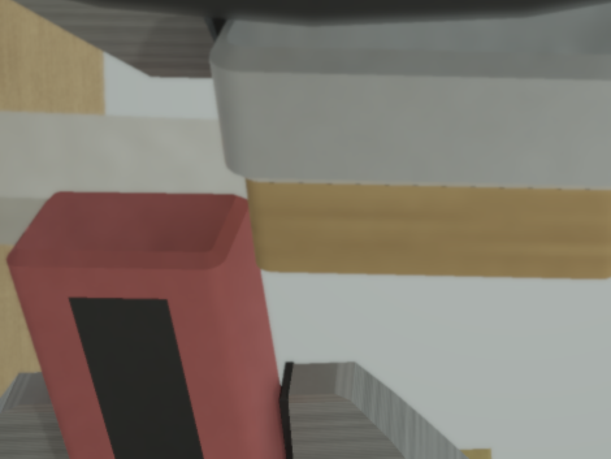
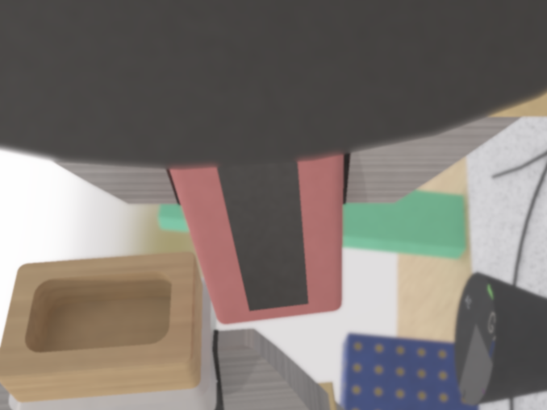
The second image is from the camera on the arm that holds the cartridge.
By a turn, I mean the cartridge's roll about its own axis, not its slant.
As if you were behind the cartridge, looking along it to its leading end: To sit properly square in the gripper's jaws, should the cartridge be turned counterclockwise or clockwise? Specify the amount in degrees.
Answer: Clockwise, 6°

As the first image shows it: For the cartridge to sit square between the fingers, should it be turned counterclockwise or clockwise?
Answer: Counterclockwise

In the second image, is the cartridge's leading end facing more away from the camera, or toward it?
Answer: Away

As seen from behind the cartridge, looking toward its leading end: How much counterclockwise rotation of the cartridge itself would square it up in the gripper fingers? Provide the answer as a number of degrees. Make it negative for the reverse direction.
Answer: -6
